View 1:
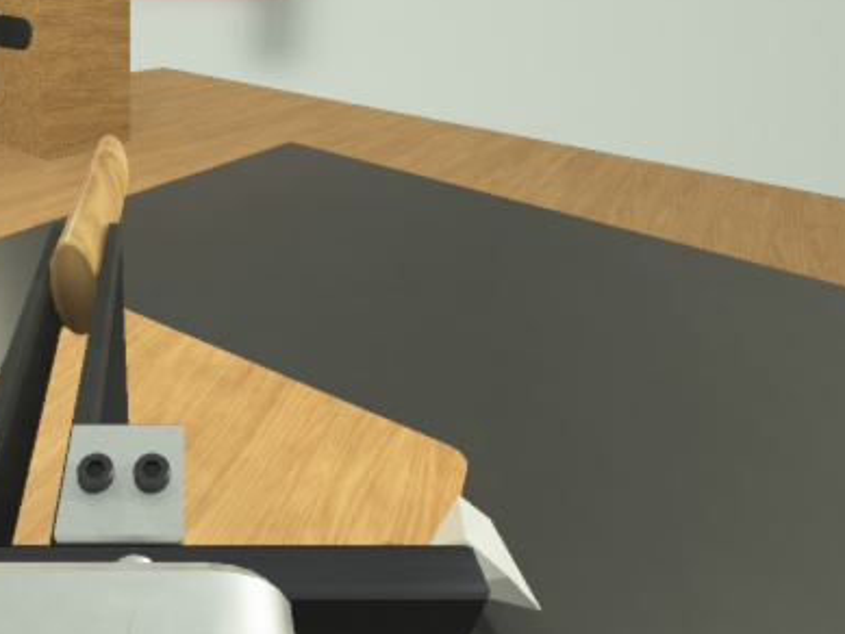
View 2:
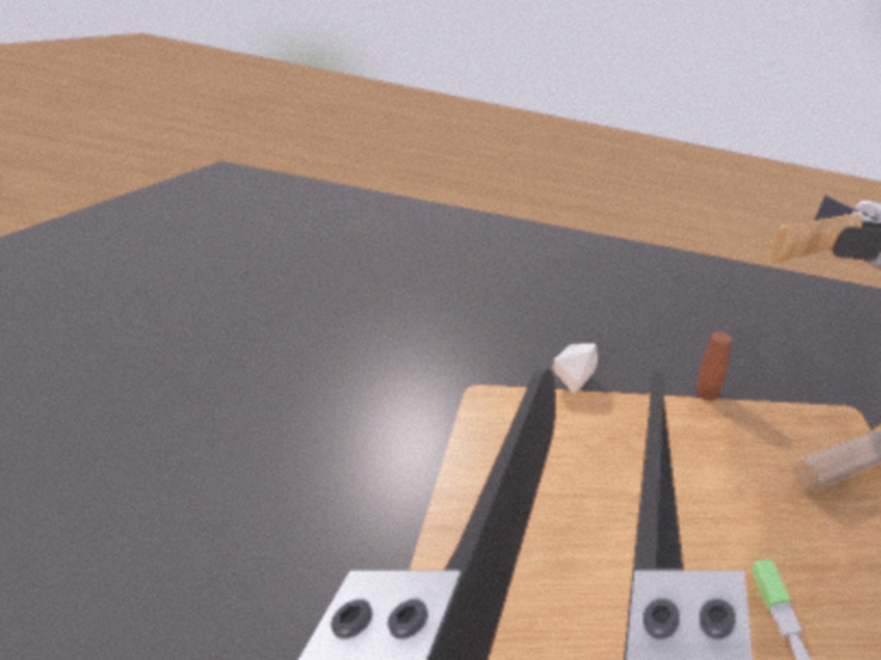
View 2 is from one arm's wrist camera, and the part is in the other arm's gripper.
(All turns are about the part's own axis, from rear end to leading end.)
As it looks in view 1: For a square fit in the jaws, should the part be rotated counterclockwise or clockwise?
Clockwise

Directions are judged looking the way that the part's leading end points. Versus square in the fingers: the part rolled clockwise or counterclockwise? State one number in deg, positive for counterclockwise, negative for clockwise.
+5

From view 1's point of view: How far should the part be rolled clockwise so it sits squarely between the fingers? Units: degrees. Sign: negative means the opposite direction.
+5

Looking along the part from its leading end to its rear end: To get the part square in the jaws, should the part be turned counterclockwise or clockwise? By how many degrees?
Counterclockwise, 5°
